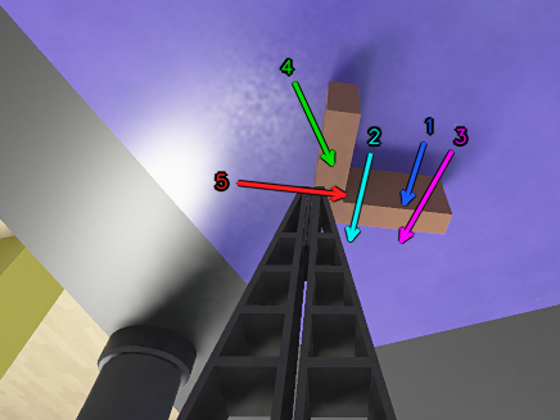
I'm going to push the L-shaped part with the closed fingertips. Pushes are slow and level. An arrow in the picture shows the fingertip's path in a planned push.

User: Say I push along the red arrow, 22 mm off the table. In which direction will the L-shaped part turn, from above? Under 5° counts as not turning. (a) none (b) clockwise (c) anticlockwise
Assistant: c
